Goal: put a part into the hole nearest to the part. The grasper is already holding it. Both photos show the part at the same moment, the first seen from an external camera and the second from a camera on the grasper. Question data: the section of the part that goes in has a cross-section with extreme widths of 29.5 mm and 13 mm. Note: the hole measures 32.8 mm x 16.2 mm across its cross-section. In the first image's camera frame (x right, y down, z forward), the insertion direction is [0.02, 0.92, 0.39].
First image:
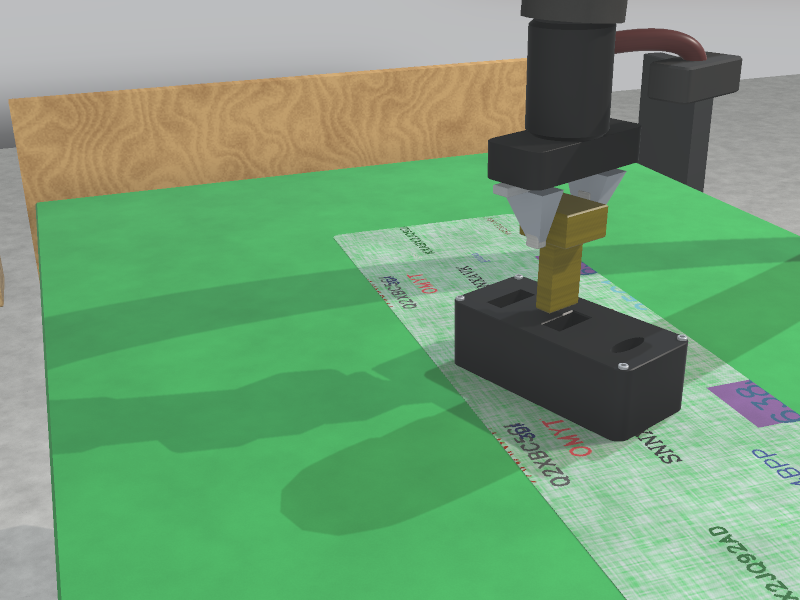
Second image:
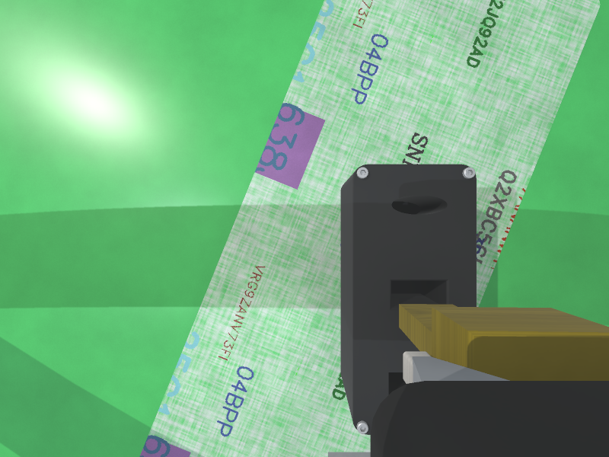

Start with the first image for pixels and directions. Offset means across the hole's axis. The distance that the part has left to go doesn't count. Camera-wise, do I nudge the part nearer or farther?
nearer
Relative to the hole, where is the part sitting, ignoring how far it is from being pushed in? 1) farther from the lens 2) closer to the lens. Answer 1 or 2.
1
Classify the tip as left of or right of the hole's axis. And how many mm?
7 mm left
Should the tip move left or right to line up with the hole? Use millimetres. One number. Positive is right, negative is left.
7
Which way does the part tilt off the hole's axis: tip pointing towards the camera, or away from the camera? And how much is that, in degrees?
1° towards
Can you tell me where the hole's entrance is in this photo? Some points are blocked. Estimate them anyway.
(566, 320)
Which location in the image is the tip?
(556, 306)
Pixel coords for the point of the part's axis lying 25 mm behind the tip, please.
(559, 273)
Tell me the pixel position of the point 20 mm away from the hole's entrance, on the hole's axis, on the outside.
(567, 294)
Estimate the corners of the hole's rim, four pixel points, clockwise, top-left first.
(541, 323), (572, 310), (590, 317), (559, 330)
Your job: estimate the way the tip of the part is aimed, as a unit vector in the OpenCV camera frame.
[-0.01, 0.93, 0.37]
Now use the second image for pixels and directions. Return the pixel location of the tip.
(424, 315)
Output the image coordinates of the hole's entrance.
(419, 294)
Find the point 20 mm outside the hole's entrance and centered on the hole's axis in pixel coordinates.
(437, 305)
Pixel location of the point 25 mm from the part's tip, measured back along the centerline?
(448, 333)
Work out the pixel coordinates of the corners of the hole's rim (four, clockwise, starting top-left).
(391, 281), (447, 281), (447, 308), (391, 308)
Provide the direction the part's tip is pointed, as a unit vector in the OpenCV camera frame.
[0.03, 0.00, 1.00]
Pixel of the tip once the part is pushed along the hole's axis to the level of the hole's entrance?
(418, 310)
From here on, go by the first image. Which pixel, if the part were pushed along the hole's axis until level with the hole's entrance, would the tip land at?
(556, 316)
